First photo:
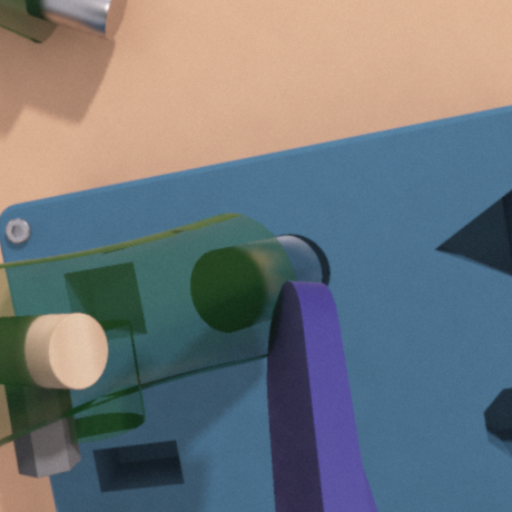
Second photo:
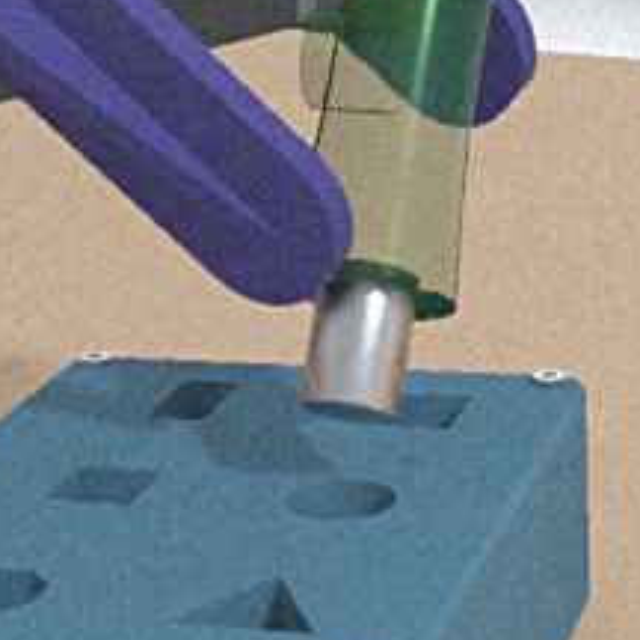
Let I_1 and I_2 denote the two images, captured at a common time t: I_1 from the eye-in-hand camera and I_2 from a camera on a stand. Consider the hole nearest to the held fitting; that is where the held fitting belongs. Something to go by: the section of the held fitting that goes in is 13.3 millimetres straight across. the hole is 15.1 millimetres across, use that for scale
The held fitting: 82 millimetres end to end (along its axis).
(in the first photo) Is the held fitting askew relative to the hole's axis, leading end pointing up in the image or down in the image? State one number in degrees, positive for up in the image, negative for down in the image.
3
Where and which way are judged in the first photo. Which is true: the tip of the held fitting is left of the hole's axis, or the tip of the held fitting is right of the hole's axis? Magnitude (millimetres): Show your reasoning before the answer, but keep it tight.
Leading end at [290, 272], hole at [289, 273]
Gap along the axis ≈ 12.6 mm
Pushed straight in, it lands at [292, 263]
Its miss has a component of 2.8 px right
Scale that way ≈ 5.33 px/mm
Offset = 2.8 / 5.33 = 0.5 mm
Final answer: right, 0.5 mm
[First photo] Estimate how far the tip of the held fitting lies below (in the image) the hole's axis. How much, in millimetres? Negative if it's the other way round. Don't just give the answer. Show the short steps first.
Leading end at [290, 272], hole at [289, 273]
Gap along the axis ≈ 12.6 mm
Pushed straight in, it lands at [292, 263]
Its miss has a component of 10.2 px up in the image
Scale that way ≈ 5.2 px/mm
Offset = 10.2 / 5.2 = 2.0 mm
Final answer: -2.0
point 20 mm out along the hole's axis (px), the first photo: [285, 290]
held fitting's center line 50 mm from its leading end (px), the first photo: [69, 332]
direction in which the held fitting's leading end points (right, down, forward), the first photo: [0.69, -0.14, 0.71]
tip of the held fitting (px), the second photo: [347, 412]
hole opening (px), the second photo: [341, 499]
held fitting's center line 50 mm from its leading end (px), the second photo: [407, 53]
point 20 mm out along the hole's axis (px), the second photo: [333, 355]
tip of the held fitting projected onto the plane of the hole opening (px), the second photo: [352, 502]
